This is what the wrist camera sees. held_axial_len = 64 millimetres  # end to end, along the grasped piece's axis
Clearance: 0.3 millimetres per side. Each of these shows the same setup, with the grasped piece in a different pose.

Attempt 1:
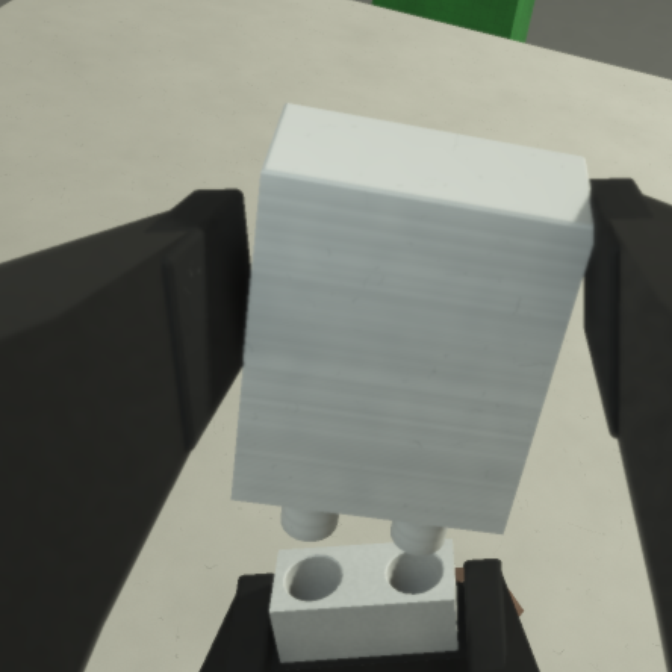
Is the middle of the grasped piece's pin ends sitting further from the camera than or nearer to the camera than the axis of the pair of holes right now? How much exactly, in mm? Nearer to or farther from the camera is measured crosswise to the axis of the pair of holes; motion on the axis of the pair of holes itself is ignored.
nearer, 4.7 mm
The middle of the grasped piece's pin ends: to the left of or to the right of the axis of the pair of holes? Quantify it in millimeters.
right, 0.9 mm
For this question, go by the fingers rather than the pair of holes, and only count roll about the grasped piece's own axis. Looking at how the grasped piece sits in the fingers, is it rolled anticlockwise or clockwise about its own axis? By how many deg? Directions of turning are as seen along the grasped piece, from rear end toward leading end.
0°
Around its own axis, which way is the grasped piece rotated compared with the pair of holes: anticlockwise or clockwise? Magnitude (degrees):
clockwise, 3°
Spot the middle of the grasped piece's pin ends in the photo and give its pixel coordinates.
(363, 529)
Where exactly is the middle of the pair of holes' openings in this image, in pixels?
(364, 574)
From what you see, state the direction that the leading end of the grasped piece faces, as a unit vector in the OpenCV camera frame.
[-0.21, 0.80, 0.56]
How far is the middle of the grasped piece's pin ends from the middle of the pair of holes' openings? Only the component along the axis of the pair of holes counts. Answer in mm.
15.3 mm

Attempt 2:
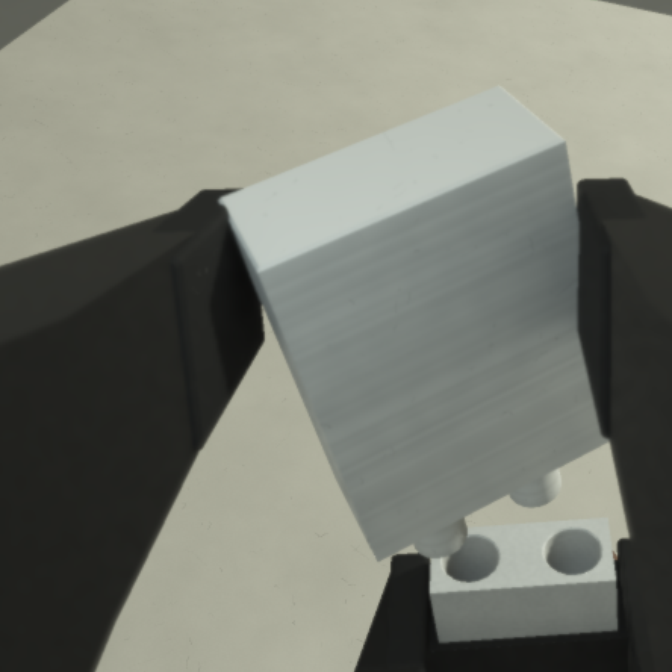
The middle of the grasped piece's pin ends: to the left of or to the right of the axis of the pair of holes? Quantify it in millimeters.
left, 4.3 mm
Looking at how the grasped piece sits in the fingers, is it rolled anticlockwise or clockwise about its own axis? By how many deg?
anticlockwise, 26°
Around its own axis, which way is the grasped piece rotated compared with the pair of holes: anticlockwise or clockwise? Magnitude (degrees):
anticlockwise, 25°
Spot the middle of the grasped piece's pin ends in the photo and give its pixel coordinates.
(488, 512)
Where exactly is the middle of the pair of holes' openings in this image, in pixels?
(521, 554)
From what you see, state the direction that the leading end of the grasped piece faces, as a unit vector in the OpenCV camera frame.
[0.17, 0.76, 0.62]
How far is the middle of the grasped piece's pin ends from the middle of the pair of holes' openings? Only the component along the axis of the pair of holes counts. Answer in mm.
10.7 mm

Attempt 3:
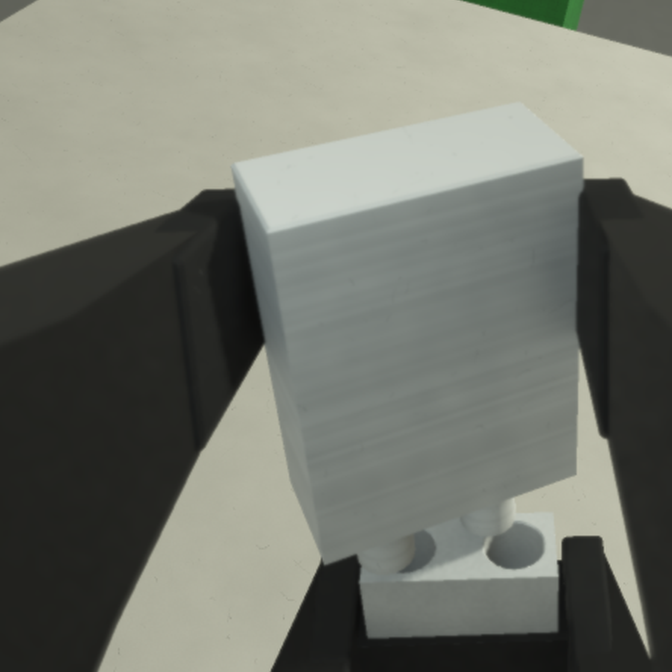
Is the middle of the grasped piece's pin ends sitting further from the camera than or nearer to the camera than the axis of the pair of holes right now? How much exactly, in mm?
further, 1.0 mm
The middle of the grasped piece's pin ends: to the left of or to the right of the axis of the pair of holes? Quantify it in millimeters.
left, 3.1 mm
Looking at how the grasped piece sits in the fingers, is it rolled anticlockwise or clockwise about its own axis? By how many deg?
anticlockwise, 24°
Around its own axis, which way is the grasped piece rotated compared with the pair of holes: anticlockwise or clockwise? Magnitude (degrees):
anticlockwise, 24°
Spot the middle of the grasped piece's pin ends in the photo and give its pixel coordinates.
(438, 536)
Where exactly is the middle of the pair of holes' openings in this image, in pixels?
(459, 546)
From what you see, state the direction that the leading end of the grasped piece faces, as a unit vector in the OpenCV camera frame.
[0.02, 0.83, 0.56]
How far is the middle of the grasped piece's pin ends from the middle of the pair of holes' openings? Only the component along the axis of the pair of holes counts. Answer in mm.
1.4 mm

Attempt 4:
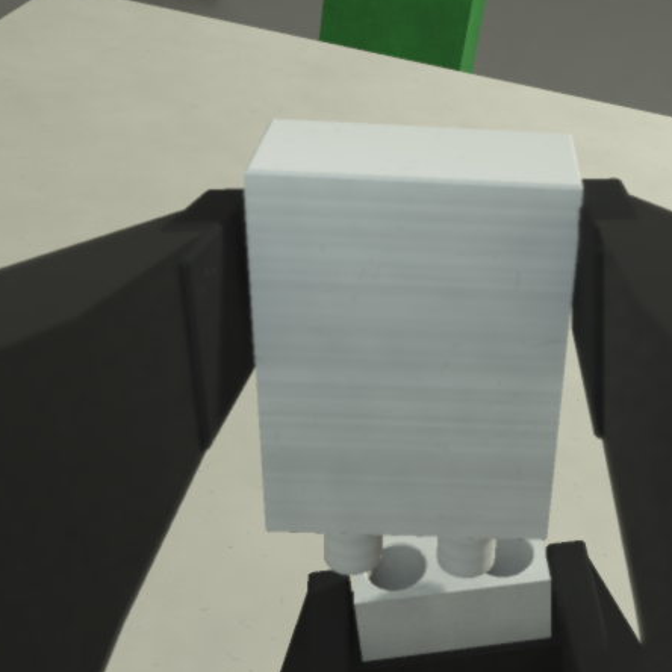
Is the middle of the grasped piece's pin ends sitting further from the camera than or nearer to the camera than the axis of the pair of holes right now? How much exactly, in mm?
nearer, 3.4 mm
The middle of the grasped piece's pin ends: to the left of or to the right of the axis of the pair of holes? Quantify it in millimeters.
left, 6.0 mm
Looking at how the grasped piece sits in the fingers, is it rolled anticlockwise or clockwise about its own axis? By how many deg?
0°
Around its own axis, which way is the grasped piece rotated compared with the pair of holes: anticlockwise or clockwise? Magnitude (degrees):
clockwise, 6°
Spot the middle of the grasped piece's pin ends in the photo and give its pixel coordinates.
(409, 558)
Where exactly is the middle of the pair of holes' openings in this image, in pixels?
(449, 559)
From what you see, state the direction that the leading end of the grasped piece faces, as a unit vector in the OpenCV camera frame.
[-0.06, 0.88, 0.47]
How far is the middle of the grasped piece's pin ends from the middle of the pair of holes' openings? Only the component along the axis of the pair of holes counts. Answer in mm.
4.7 mm

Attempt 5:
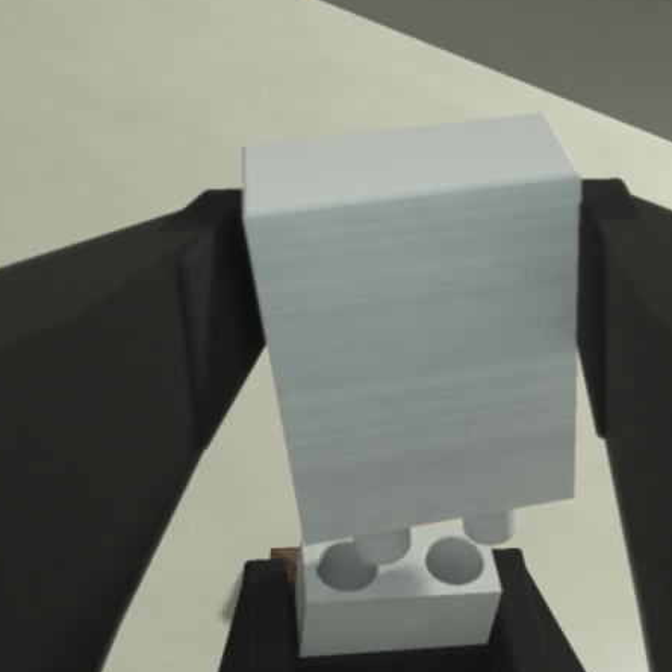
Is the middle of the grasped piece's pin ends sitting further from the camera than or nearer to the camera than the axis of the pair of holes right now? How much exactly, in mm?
further, 2.2 mm
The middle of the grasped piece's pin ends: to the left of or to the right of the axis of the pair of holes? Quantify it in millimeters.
right, 4.5 mm
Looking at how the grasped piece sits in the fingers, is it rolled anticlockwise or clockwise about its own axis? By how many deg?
anticlockwise, 11°
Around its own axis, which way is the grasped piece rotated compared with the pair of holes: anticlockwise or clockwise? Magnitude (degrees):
0°
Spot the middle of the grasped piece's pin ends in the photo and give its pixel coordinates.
(437, 536)
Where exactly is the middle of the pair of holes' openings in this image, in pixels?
(401, 562)
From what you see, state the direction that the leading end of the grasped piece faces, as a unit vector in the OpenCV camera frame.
[0.02, 0.83, 0.56]
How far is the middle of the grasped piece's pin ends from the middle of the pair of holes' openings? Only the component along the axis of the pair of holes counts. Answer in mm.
4.8 mm

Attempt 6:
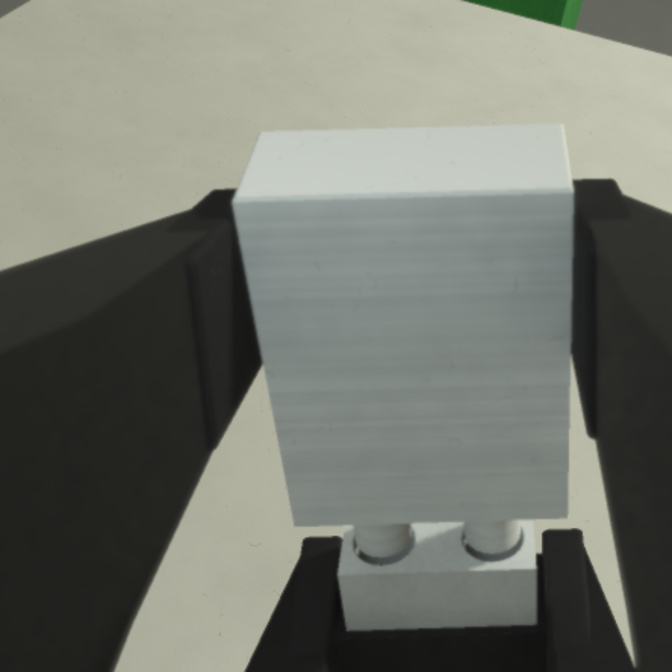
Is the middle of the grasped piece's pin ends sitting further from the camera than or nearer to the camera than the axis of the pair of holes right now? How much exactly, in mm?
0.0 mm
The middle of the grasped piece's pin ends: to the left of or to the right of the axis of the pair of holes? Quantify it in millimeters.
0.0 mm
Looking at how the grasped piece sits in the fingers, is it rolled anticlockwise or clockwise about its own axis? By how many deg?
0°
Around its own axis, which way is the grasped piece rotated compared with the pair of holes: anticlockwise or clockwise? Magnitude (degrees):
0°
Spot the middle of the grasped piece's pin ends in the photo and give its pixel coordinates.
(438, 536)
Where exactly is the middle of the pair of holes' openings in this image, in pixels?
(438, 538)
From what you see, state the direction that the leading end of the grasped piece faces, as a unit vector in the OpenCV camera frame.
[0.02, 0.83, 0.56]
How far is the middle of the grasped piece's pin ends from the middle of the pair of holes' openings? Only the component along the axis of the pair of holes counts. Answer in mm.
0.5 mm

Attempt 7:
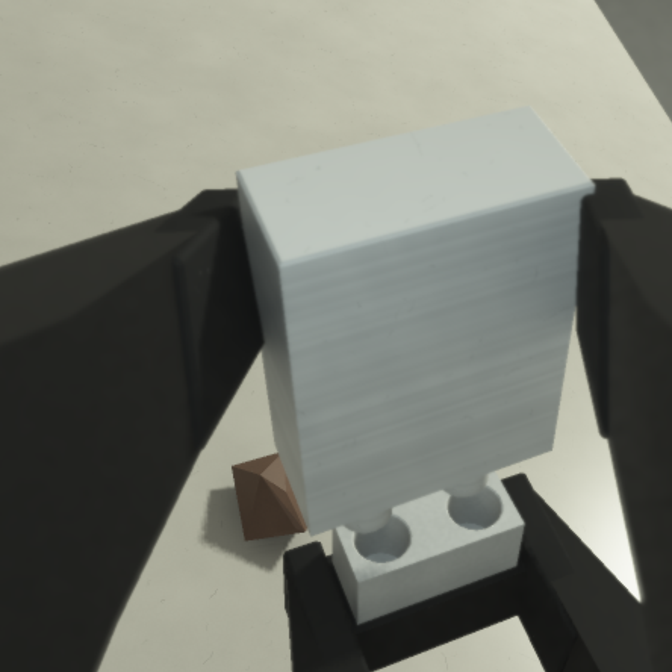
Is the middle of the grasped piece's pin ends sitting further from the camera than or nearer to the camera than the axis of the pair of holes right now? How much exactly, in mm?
nearer, 1.4 mm
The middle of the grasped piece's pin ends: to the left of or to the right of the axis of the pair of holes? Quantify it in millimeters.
left, 2.7 mm
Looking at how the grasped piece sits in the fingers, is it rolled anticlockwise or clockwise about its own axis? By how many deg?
anticlockwise, 24°
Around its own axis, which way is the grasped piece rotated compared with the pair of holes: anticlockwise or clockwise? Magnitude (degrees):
0°
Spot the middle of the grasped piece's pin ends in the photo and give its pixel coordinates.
(414, 494)
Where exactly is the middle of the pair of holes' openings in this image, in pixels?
(429, 521)
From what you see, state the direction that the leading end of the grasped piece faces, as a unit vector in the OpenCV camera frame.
[-0.07, 0.71, 0.70]
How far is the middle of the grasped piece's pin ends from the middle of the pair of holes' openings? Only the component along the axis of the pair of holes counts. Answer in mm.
9.2 mm

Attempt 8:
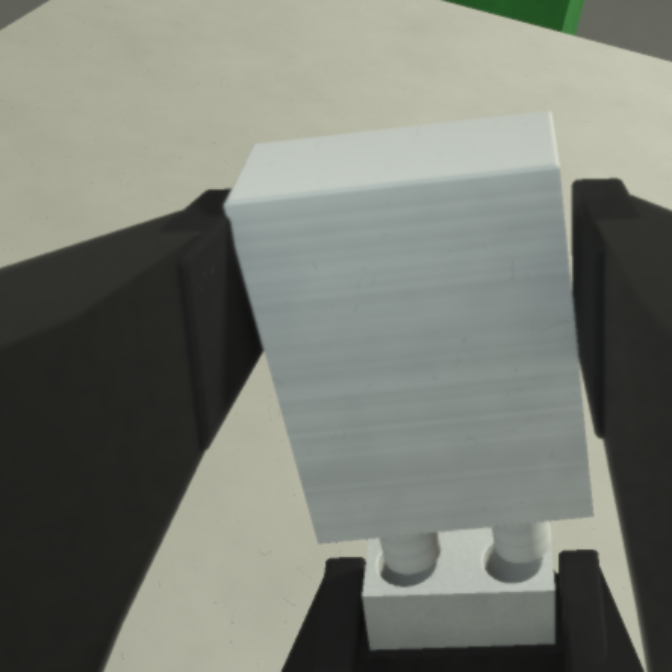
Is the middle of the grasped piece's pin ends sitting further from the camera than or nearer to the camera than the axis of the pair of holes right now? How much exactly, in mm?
nearer, 4.8 mm
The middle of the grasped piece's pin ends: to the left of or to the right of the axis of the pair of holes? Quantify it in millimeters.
right, 1.4 mm
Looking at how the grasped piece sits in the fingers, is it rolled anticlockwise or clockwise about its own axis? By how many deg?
0°
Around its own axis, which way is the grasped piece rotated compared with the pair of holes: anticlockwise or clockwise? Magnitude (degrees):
0°
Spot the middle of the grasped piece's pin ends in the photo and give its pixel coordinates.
(468, 550)
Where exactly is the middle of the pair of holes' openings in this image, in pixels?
(459, 560)
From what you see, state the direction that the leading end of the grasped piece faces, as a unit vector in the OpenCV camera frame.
[0.11, 0.86, 0.50]
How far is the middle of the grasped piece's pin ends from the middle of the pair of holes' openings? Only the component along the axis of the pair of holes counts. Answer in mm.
7.6 mm
